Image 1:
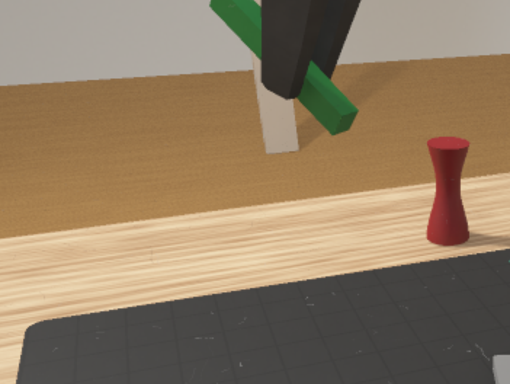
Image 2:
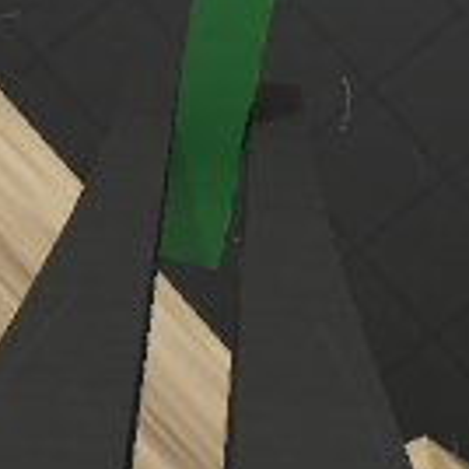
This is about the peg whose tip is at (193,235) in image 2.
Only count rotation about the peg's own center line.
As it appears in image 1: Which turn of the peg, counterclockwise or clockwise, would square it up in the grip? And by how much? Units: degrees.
8.6° clockwise
